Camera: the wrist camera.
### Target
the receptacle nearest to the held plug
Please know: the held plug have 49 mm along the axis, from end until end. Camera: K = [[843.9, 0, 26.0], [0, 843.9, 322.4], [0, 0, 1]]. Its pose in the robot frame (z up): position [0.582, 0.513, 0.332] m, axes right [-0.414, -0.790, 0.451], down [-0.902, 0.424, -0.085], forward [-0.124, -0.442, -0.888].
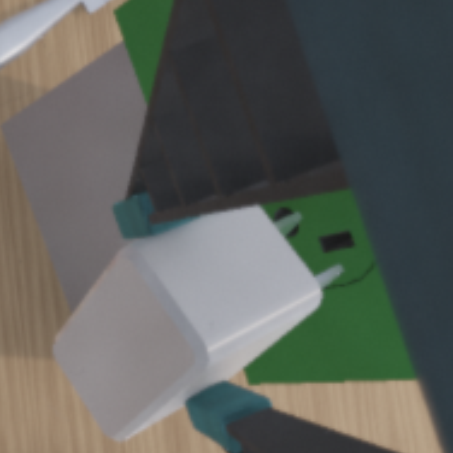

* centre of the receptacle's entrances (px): [307, 217]
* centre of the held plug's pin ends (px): [297, 262]
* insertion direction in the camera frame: [0.82, -0.36, 0.45]
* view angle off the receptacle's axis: 44°
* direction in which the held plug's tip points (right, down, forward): [0.79, -0.36, 0.50]
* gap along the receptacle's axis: 9.8 mm
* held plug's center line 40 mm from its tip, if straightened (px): [145, 337]
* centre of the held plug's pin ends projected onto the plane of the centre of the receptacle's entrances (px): [329, 247]

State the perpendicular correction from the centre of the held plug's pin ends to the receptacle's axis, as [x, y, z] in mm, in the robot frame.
[7.1, -0.5, -3.0]

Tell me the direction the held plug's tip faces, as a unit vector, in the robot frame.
[-0.07, -1.00, -0.05]

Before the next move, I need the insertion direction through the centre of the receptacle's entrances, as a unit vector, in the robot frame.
[-0.07, -1.00, 0.00]

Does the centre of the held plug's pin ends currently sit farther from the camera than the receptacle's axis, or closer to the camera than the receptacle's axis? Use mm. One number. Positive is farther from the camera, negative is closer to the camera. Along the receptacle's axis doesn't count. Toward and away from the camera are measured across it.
-1.8

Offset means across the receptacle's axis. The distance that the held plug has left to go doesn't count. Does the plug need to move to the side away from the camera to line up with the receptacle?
Yes

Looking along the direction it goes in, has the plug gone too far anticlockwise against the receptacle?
Yes

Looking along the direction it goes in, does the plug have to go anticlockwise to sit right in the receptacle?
No

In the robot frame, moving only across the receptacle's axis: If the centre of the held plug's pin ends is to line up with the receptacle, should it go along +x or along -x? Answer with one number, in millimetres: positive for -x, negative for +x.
-7.1

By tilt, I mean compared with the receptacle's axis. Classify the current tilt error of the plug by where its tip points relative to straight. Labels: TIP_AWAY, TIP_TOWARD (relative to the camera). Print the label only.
TIP_AWAY
